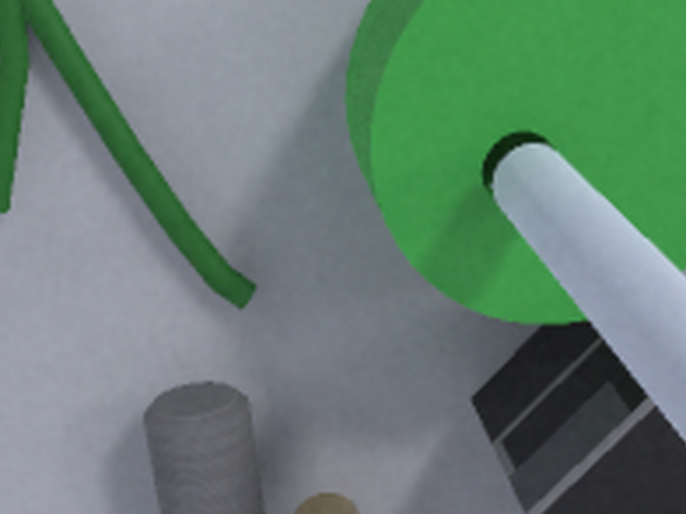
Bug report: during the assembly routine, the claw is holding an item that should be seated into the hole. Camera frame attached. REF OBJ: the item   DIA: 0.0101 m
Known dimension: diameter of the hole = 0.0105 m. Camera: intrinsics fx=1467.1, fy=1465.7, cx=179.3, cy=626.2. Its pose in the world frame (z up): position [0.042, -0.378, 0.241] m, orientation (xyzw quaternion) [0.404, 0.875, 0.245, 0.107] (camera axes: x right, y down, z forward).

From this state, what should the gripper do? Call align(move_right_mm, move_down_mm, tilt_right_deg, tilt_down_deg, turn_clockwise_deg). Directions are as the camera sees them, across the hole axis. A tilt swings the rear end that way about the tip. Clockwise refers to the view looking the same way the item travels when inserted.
align(0.0, -0.1, -1, 0, 0)
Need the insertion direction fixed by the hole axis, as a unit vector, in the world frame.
[0.00, 0.00, -1.00]
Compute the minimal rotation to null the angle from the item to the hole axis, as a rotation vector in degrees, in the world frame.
[0, 1, 0]
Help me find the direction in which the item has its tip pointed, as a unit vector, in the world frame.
[0.01, -0.01, -1.00]
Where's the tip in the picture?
(529, 181)
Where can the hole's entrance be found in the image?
(519, 169)
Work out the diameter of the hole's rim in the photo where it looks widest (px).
80 px
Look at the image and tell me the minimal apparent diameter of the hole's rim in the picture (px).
71 px
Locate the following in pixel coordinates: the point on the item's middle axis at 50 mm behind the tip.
(635, 298)
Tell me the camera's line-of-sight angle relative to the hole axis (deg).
19°
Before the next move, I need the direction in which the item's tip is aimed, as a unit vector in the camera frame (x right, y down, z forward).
[-0.02, -0.51, 0.86]
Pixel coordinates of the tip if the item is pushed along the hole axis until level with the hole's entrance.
(519, 170)
